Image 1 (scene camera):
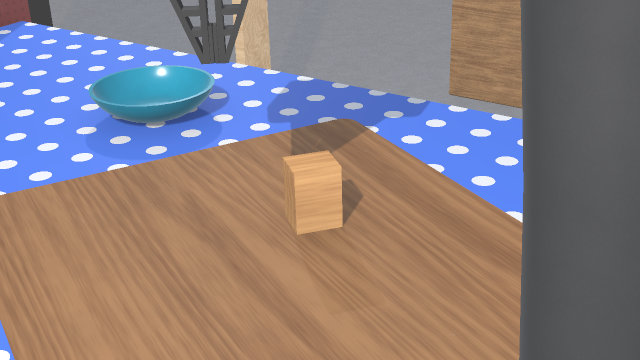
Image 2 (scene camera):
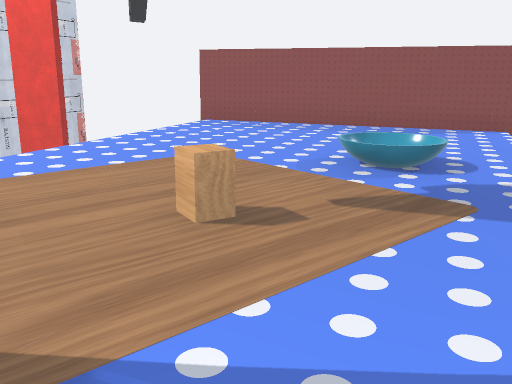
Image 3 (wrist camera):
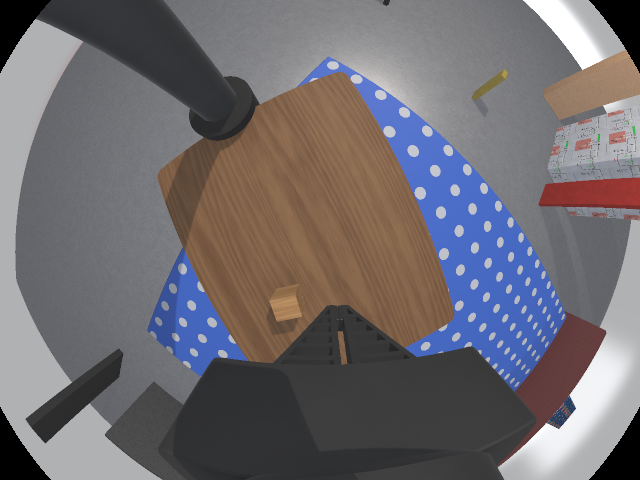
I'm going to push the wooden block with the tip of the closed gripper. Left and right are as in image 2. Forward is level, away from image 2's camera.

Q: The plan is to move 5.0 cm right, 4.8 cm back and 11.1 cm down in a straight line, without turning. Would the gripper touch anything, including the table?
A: Yes
